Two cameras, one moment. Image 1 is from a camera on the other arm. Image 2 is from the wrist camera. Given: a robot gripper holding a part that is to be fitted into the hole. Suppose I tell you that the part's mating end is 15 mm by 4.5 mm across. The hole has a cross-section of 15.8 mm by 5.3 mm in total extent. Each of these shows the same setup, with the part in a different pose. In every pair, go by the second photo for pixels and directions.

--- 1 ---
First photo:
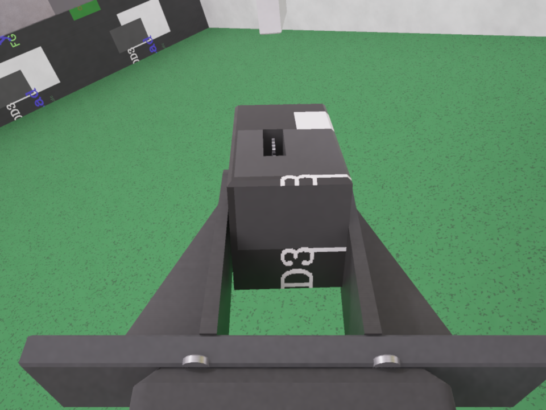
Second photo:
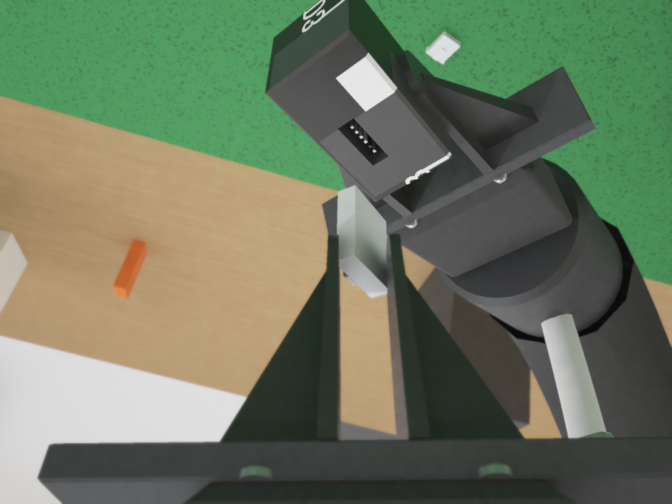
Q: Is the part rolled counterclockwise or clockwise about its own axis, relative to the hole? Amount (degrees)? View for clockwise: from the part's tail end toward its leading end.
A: Clockwise, 7.8°
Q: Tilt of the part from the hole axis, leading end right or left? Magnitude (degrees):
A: Right, 1.7°
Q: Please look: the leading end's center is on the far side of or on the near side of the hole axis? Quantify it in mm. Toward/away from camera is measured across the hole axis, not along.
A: Near side, 2.1 mm
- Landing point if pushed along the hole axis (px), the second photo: x=359, y=136
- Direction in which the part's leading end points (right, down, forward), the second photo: [0.02, -0.81, 0.58]

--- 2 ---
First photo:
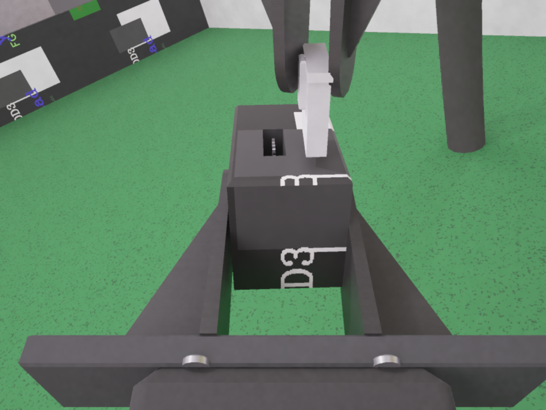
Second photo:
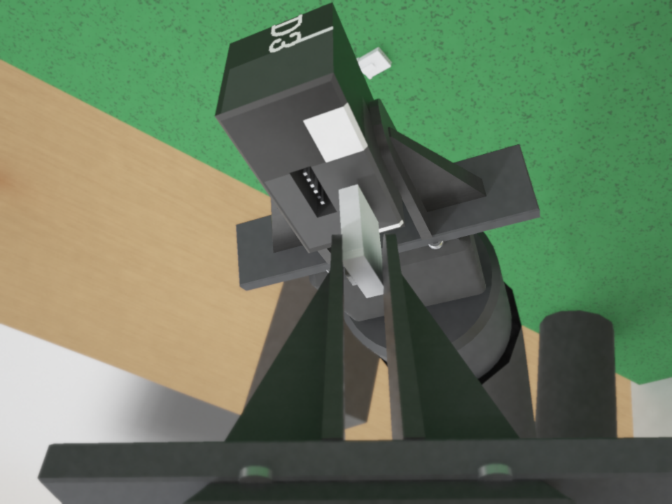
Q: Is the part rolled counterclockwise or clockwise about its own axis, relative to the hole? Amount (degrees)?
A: Clockwise, 0.9°
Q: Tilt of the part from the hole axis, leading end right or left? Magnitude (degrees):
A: Left, 1.9°
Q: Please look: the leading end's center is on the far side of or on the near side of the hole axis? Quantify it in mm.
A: Far side, 1.7 mm
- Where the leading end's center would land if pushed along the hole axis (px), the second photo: x=358, y=197
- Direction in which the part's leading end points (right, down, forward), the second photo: [-0.04, -0.82, 0.57]

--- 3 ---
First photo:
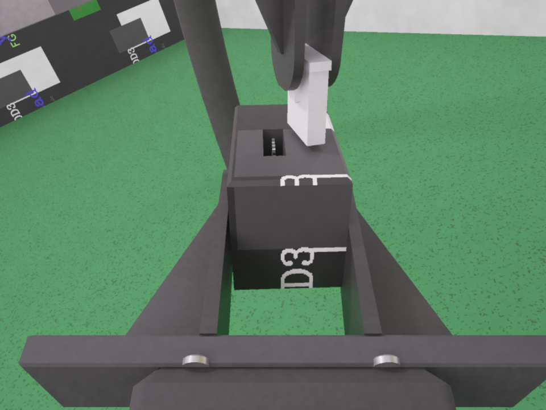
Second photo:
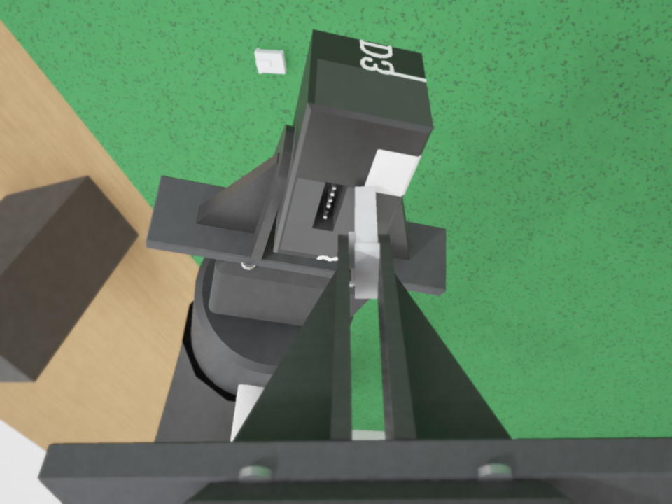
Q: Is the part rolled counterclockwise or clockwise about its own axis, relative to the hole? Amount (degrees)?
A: Counterclockwise, 14.6°
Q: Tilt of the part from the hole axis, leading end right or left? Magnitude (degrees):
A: 0.0°
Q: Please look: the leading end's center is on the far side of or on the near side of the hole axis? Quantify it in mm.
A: Near side, 0.4 mm
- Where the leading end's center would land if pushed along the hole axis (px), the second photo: x=364, y=206
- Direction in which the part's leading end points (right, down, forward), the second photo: [0.01, -0.76, 0.65]

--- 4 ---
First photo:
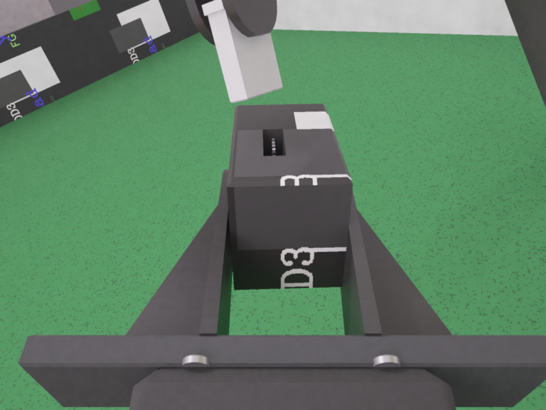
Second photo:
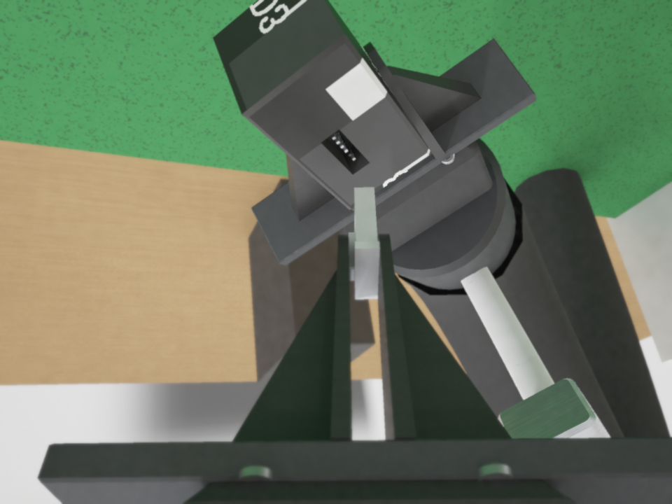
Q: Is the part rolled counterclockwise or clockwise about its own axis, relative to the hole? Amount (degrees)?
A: Clockwise, 31.1°
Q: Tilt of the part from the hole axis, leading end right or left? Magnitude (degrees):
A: Right, 15.7°
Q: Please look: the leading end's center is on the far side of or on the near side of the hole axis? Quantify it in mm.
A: Far side, 5.7 mm
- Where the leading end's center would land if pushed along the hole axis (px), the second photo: x=344, y=171
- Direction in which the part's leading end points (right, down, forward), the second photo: [0.00, -0.73, 0.68]

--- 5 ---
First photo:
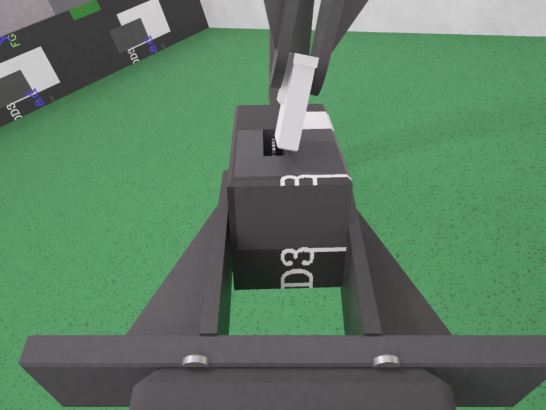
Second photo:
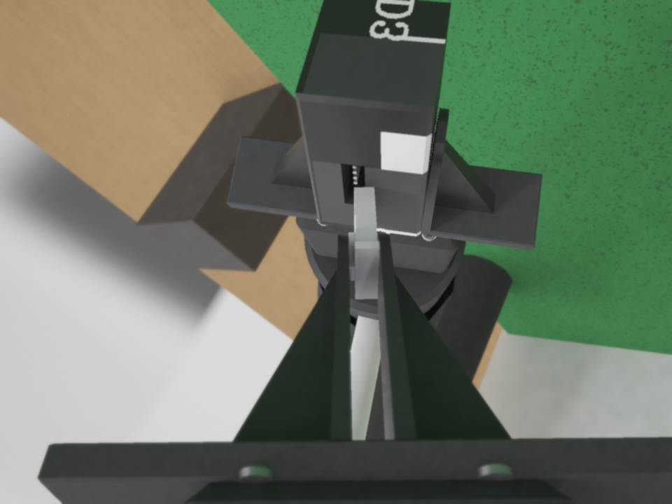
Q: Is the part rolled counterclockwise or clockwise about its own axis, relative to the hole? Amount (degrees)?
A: Clockwise, 1.0°
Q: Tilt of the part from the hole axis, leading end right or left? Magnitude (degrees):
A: Left, 9.6°
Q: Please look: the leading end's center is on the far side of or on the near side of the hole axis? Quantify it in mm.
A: Far side, 5.9 mm
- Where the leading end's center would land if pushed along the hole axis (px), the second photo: x=365, y=202
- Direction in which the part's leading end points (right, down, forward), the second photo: [0.00, -0.73, 0.68]
